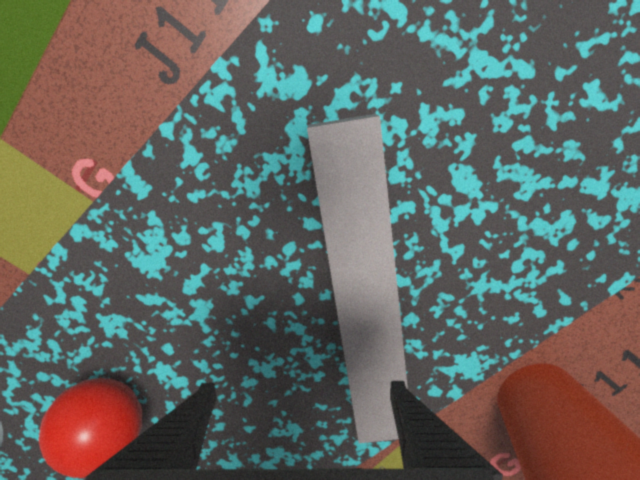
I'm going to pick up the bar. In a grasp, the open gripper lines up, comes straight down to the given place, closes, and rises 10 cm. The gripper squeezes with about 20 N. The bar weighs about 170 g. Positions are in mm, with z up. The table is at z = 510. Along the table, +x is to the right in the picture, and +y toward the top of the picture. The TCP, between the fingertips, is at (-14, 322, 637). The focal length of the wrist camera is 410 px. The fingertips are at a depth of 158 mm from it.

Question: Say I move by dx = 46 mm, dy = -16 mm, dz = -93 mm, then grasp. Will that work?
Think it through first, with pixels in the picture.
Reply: Open fingertips: (330, 306) and (440, 304)
Their height above the table: 34 mm
Way in: clear.
Between the pads: nothing. They close 15 mm short of it.
Answer: No

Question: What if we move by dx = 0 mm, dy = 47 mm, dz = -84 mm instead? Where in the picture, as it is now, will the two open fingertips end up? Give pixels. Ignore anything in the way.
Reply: (246, 211) and (371, 209)

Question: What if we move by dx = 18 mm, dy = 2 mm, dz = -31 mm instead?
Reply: (272, 338) and (420, 337)

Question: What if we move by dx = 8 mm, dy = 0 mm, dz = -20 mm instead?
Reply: (244, 358) and (400, 356)

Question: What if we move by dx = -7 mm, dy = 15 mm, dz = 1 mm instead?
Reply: (193, 360) and (373, 358)

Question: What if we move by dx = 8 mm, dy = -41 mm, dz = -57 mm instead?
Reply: (263, 377) and (385, 376)

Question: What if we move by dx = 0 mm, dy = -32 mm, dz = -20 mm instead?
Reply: (233, 415) and (379, 414)

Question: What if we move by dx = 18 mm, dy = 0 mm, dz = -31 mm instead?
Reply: (273, 343) and (420, 342)
